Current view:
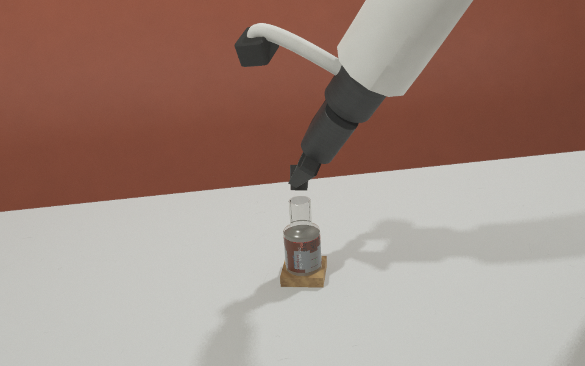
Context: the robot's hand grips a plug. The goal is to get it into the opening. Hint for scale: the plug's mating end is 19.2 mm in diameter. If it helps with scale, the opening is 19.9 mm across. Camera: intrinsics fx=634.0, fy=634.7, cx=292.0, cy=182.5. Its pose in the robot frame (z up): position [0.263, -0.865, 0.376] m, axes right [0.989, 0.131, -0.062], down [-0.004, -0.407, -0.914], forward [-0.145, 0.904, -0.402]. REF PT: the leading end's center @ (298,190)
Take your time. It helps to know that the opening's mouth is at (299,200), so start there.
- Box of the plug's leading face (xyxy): [290, 189, 307, 190]
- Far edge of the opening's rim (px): (299,196)
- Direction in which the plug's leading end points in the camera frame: [-0.04, 1.00, 0.03]
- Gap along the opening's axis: 12.1 mm
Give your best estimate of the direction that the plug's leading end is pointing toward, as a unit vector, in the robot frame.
[-0.04, -0.39, -0.92]
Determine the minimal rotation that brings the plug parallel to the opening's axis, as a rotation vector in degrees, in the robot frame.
[23, -2, 0]
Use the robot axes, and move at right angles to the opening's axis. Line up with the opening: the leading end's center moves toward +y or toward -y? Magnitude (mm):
Unclear from this view: somewhere between 1.0 mm -y and 9.0 mm +y. I'd look again from closer, or from another side.
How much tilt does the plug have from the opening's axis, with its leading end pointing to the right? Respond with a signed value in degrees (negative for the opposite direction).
-6
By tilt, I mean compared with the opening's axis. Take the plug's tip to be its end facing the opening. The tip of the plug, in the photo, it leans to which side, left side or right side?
left
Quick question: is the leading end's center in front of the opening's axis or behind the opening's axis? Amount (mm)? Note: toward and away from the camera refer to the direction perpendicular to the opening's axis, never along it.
Unclear from this view: probably between 6.0 mm in front and 5.0 mm behind. A closer look or another angle would help.
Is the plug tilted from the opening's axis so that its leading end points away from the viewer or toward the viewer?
Toward
